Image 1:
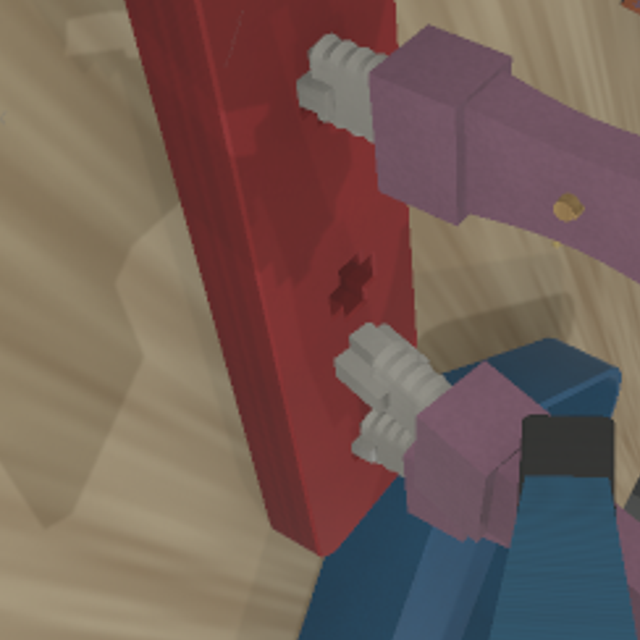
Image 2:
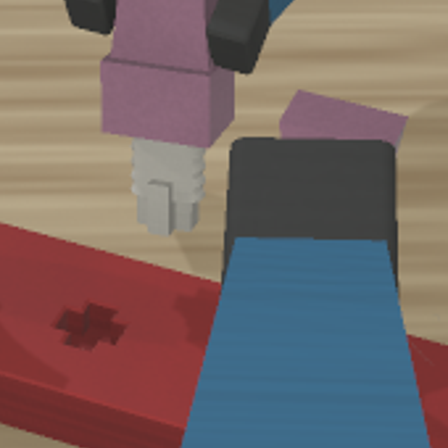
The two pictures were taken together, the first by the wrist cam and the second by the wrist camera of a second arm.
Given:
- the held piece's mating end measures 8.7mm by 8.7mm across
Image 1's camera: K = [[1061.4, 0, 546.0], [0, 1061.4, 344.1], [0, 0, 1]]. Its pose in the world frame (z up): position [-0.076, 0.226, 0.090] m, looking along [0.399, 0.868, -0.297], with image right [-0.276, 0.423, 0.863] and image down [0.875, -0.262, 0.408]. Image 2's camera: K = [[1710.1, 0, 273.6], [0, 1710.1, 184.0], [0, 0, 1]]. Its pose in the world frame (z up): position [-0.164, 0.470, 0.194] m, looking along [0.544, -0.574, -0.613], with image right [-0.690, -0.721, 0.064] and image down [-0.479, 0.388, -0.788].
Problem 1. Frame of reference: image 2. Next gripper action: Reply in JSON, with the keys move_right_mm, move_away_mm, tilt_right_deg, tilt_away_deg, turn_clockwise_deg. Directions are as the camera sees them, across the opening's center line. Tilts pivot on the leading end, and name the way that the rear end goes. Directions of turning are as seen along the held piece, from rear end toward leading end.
{"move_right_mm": -11.5, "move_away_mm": -10.0, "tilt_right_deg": 1, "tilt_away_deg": -13, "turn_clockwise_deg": 1}
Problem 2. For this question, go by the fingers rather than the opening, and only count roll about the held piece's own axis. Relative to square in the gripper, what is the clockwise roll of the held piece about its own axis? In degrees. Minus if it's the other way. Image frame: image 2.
1
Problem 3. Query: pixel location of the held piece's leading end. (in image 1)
(359, 348)
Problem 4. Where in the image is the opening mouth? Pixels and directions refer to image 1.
(354, 286)
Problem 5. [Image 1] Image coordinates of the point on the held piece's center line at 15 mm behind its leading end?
(441, 419)
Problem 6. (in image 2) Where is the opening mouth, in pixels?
(90, 324)
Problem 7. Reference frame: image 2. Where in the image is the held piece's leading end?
(168, 223)
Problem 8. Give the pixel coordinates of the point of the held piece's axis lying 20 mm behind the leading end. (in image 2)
(168, 101)
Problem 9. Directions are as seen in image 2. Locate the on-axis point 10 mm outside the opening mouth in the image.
(90, 274)
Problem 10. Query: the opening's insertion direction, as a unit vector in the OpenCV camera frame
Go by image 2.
[-0.06, 0.79, 0.61]
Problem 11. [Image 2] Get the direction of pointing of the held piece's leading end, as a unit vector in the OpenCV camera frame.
[-0.03, 0.90, 0.43]
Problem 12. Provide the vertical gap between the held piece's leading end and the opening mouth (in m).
0.0118
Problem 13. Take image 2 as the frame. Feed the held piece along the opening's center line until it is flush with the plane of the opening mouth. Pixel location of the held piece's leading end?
(166, 281)
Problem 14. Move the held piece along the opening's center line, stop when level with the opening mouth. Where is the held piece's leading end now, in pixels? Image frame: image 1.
(287, 311)
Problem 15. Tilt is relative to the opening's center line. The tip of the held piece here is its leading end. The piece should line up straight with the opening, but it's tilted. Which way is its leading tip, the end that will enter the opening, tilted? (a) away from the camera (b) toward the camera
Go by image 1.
a
